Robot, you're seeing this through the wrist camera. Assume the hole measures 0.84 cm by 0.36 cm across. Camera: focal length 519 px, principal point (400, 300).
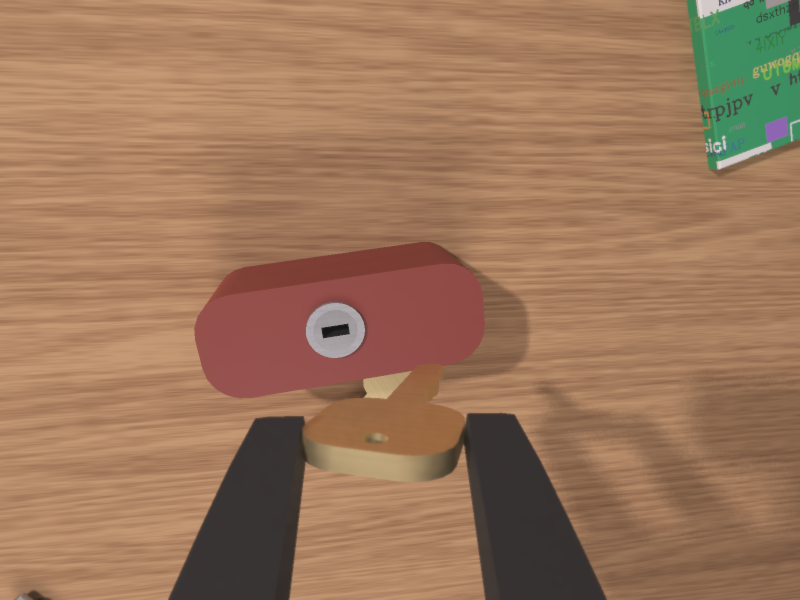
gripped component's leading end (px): (435, 369)
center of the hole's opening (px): (335, 330)
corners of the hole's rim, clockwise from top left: (321, 327), (348, 323), (349, 334), (322, 338)
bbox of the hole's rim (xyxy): [321, 323, 349, 338]
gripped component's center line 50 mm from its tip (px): (379, 443)
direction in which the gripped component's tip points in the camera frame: [0.24, -0.10, 0.97]
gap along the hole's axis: 36.0 mm
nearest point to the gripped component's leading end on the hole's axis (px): (339, 382)
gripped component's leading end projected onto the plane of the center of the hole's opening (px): (411, 321)

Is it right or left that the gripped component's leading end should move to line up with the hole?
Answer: left

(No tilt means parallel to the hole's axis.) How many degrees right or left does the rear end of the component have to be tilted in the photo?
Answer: 18° right.

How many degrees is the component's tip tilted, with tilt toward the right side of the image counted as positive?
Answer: 18°

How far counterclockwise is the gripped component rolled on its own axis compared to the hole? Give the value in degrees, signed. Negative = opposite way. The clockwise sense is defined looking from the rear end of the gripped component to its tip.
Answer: -8

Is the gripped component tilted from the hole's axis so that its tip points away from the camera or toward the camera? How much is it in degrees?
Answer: away, 17 deg
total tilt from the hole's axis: 25 deg
